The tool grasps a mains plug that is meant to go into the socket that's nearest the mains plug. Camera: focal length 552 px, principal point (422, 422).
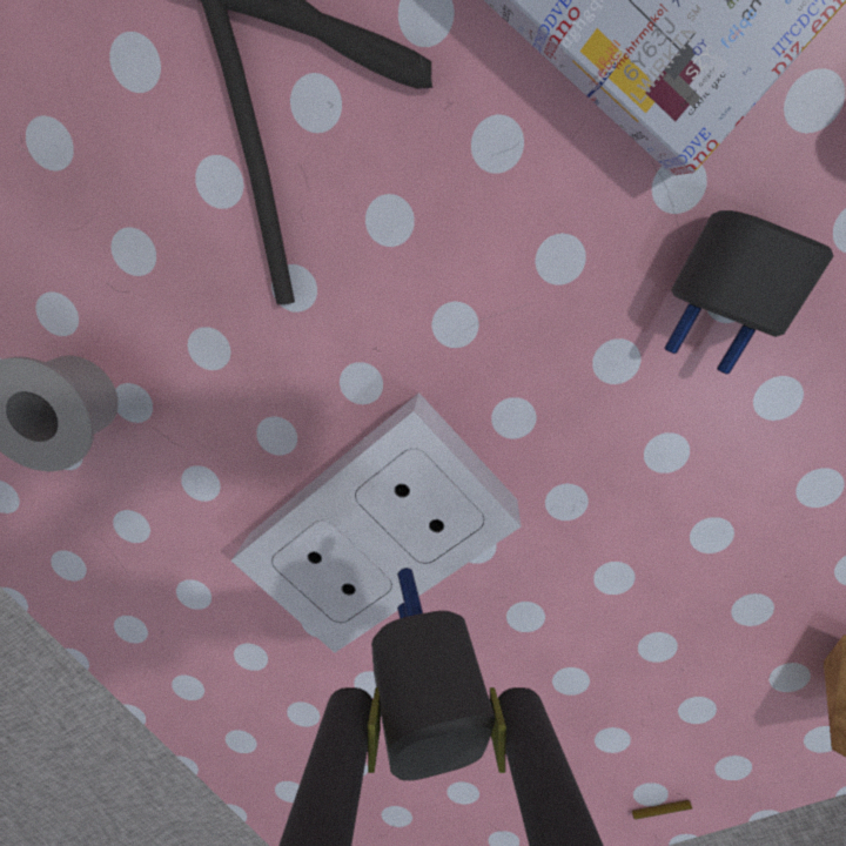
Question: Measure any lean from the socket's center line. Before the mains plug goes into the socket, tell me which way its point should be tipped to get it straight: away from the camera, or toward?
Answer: Away
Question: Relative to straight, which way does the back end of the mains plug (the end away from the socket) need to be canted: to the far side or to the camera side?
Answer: Camera side
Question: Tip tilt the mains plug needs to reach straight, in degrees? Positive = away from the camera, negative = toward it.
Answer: +20°
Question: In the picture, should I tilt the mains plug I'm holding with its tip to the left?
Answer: No
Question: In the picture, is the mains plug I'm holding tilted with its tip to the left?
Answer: Yes
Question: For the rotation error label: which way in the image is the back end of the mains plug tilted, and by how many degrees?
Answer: Right, 21°
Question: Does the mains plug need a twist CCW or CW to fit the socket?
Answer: It needs a 42° twist CCW.
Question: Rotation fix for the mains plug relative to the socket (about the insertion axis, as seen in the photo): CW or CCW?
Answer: CCW
